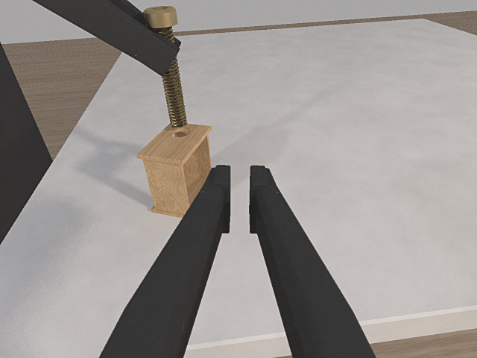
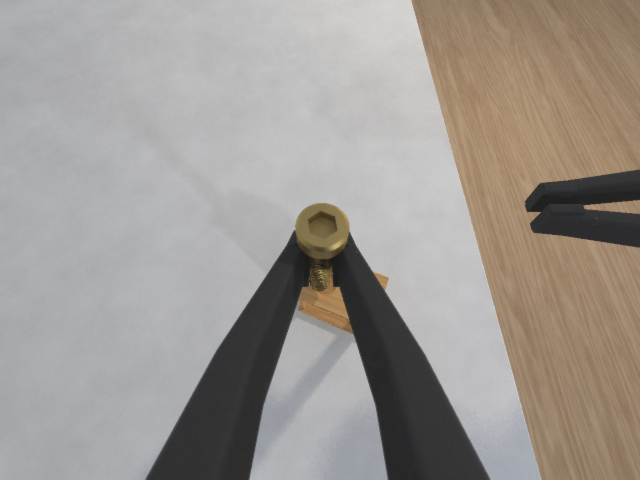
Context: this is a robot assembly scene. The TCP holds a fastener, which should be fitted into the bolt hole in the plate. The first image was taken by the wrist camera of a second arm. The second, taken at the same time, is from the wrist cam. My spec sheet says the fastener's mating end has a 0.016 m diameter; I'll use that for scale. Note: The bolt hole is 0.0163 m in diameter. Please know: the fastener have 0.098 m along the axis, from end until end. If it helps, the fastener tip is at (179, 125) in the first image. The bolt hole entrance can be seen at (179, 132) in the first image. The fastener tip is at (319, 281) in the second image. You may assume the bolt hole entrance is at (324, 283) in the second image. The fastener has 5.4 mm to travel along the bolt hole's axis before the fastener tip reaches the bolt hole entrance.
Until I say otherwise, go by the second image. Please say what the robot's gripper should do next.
Shift the fastener 3.5 mm right. Then slide it straight in.

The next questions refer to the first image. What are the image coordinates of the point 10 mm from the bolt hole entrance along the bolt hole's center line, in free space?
(178, 122)

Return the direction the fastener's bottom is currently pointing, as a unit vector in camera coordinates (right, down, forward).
[0.05, 0.81, 0.59]

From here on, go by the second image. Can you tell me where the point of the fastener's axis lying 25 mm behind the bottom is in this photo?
(320, 272)

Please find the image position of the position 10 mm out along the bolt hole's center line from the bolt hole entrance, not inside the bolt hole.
(324, 280)

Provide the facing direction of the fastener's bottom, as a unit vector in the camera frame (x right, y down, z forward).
[-0.01, 0.40, 0.92]

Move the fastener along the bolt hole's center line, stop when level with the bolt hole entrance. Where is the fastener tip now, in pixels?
(319, 283)

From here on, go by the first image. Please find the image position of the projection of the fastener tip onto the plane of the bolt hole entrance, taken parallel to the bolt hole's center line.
(179, 130)
